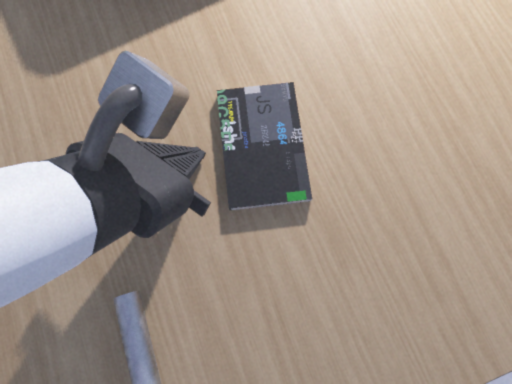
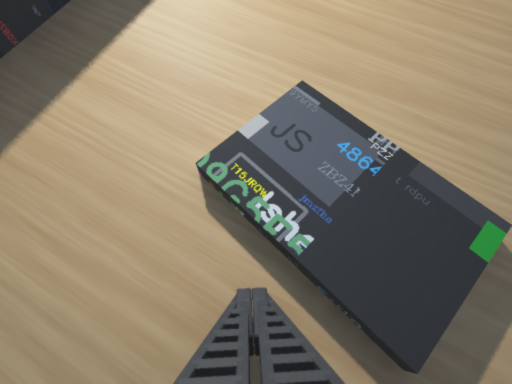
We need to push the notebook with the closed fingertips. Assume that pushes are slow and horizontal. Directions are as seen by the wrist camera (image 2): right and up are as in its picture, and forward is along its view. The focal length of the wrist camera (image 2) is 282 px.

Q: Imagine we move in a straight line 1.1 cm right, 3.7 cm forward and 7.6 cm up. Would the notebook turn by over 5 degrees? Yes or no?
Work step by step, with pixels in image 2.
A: The push goes from [251, 295] to [272, 137].
In image 2, it goes mostly up.
The center of mass is at [343, 197].
The push's line passes left of the center of mass.
Pushing up, left of the center of mass, turns it clockwise.
Answer: Yes
